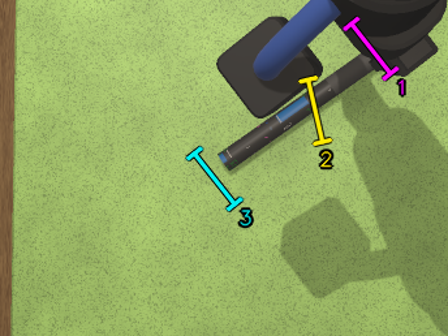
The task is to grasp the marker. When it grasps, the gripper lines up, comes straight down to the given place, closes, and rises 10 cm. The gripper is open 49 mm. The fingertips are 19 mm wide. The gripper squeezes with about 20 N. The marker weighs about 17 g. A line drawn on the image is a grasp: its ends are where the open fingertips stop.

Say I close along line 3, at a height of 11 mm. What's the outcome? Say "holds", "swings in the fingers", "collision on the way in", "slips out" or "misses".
misses
